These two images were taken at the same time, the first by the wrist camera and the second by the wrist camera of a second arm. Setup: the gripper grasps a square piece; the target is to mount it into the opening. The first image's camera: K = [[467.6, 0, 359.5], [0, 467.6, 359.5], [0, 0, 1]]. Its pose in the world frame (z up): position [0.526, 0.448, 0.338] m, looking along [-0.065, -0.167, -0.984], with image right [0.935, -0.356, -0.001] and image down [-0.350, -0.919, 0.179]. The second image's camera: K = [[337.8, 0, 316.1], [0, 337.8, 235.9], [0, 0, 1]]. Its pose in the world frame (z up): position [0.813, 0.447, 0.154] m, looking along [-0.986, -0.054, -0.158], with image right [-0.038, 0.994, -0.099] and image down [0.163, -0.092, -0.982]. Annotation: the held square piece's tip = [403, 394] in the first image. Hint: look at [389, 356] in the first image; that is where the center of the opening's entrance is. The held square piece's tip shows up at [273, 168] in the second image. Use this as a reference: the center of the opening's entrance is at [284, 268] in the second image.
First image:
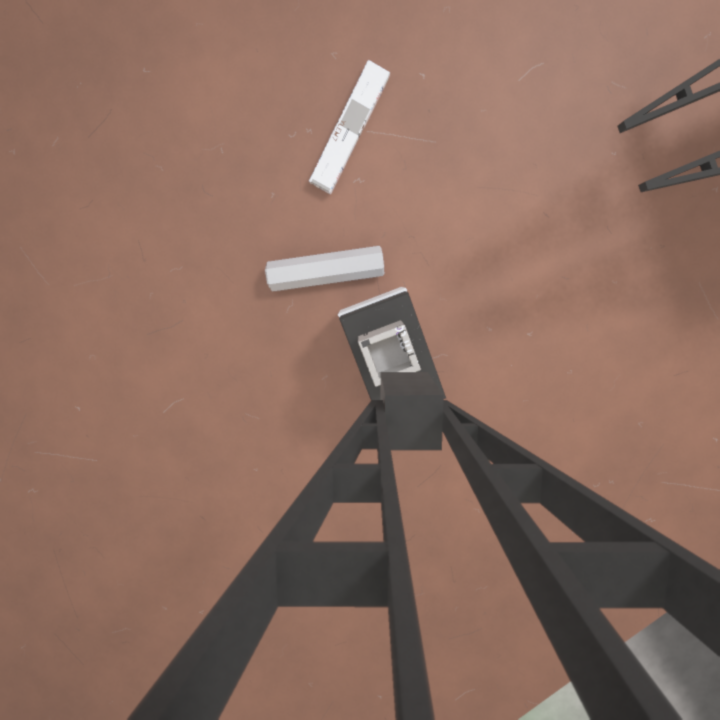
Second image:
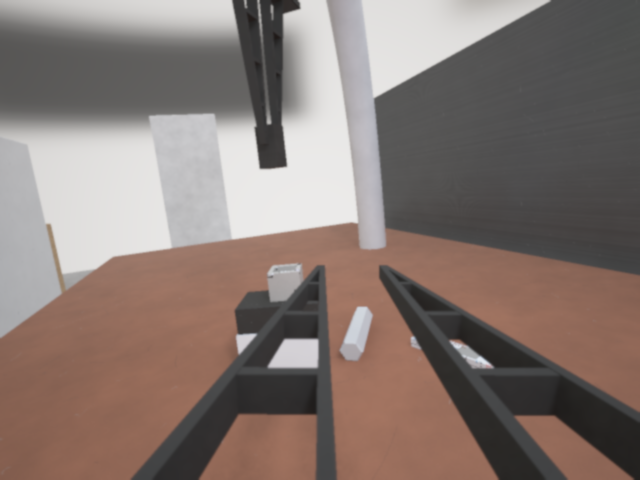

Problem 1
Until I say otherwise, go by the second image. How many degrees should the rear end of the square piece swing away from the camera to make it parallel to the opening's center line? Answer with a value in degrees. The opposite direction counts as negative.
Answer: 0
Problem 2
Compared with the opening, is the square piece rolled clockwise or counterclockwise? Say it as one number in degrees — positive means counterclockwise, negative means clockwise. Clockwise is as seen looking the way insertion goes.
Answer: -21
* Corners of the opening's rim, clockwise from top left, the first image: [366, 345], [400, 333], [412, 366], [379, 378]
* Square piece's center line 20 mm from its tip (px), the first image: [409, 409]
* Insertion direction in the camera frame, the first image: [0.00, -0.18, 0.98]
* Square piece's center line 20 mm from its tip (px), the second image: [270, 143]
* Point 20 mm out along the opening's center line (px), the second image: [282, 246]
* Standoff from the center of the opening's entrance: 87 mm
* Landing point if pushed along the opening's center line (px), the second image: [285, 268]
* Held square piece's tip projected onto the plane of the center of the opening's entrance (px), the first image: [389, 355]
